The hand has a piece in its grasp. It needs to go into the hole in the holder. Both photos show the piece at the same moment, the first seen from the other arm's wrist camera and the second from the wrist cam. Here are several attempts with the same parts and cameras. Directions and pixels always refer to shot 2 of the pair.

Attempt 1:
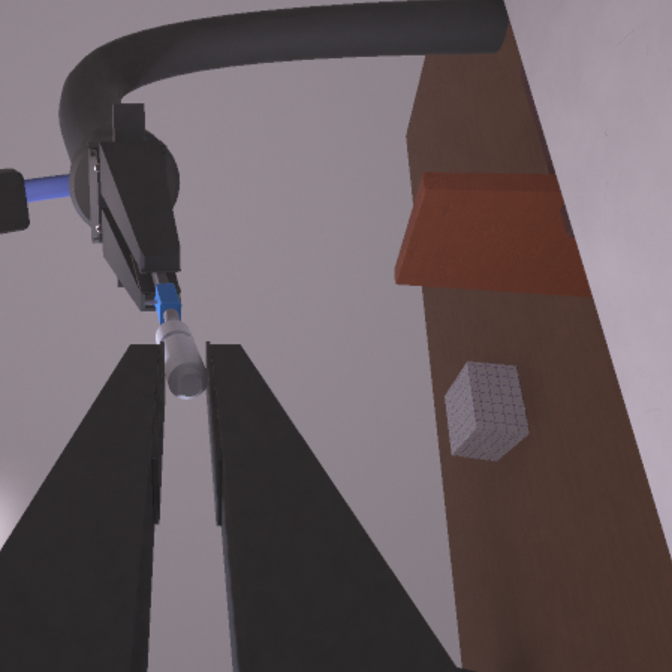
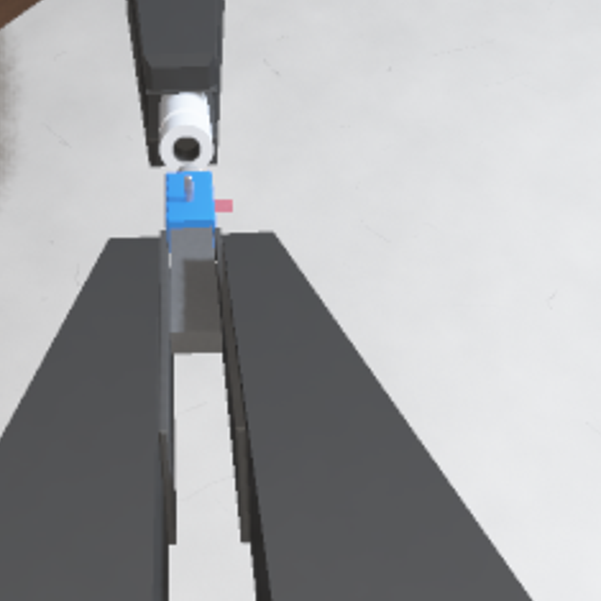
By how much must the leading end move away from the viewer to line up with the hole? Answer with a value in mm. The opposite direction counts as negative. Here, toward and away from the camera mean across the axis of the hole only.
-1.3
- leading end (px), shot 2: (188, 175)

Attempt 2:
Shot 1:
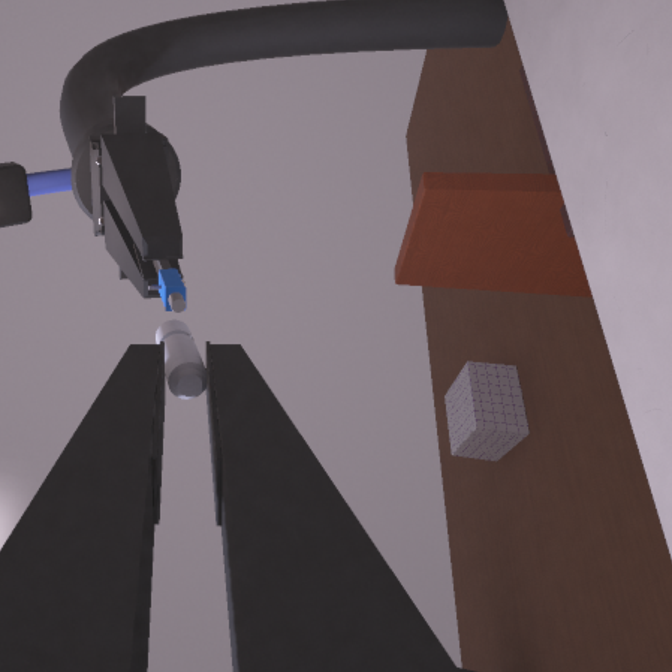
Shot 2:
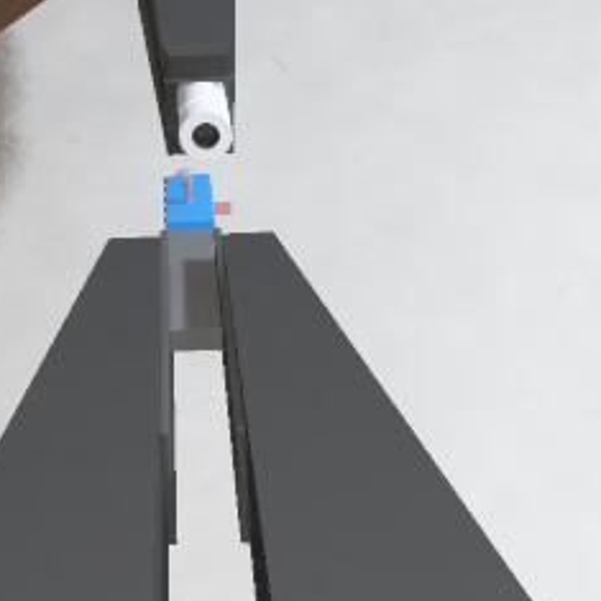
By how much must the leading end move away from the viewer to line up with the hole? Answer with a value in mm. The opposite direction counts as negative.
-3.1
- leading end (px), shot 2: (187, 178)

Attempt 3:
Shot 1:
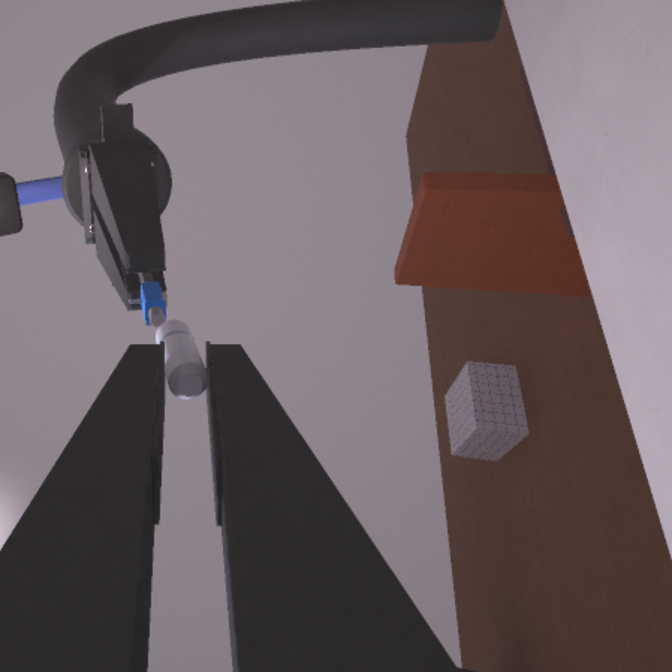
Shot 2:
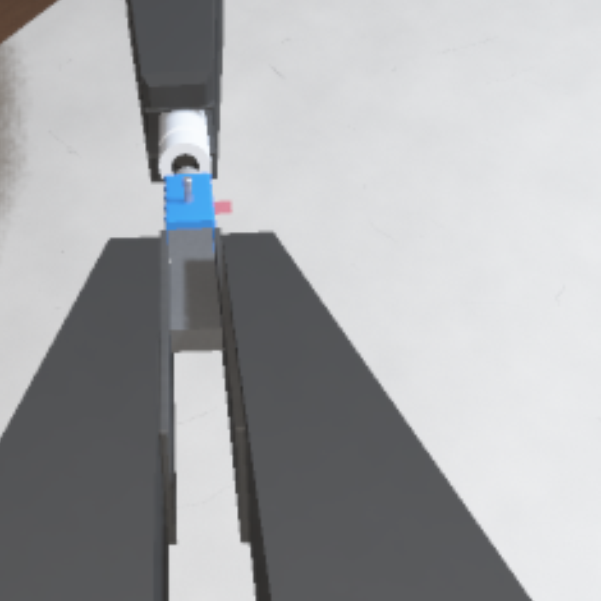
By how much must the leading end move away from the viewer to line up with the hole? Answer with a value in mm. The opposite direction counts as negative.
2.7
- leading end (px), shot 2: (187, 177)

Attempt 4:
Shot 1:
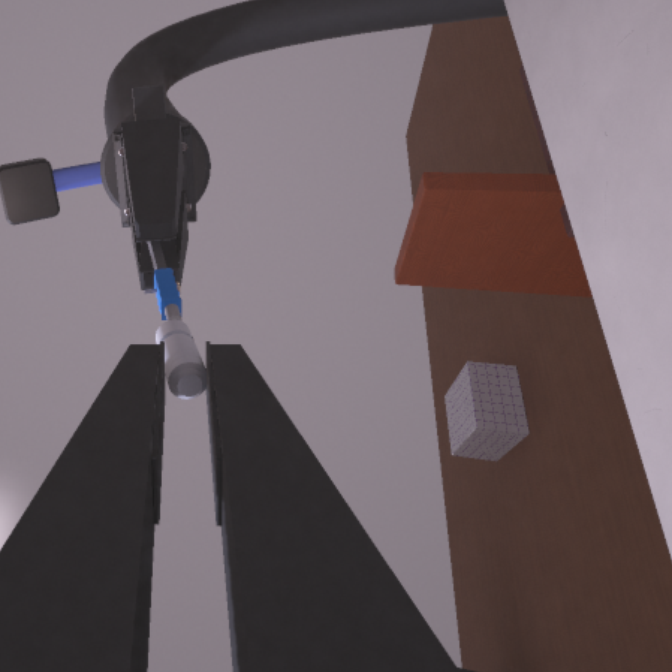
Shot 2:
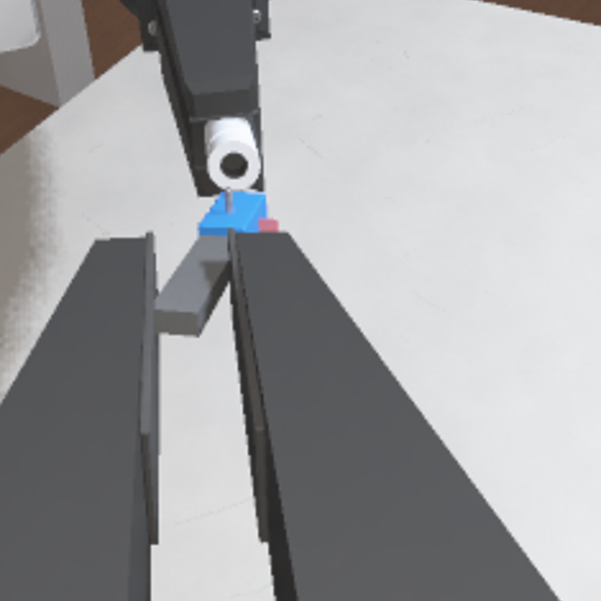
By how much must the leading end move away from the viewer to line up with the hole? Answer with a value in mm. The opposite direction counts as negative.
-2.5
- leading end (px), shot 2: (250, 200)

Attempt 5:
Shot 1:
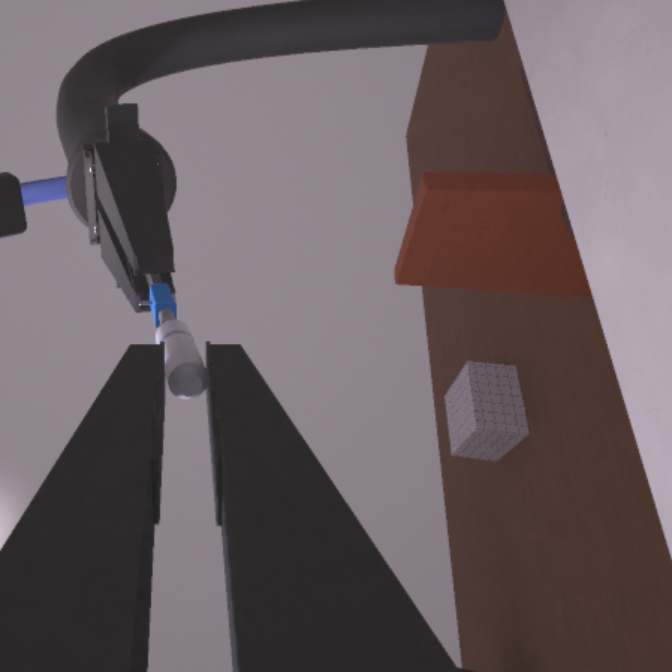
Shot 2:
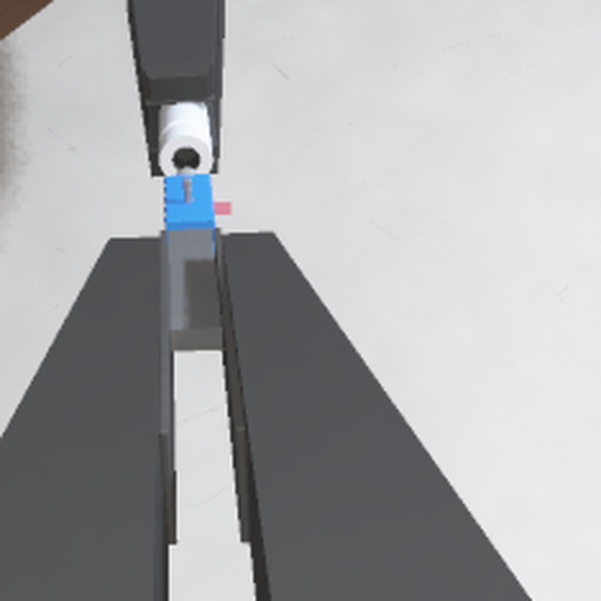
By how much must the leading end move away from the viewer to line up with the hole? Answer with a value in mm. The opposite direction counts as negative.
0.0
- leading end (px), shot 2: (187, 178)
